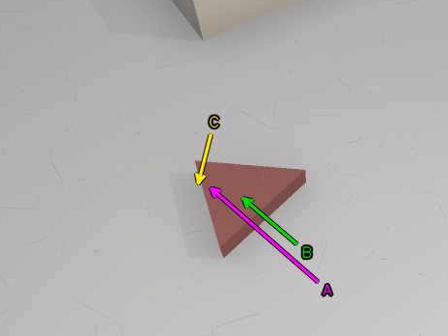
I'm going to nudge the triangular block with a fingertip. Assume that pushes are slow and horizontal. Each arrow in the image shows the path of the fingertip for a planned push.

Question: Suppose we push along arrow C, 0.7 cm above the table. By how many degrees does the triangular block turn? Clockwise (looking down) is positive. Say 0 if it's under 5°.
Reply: -27
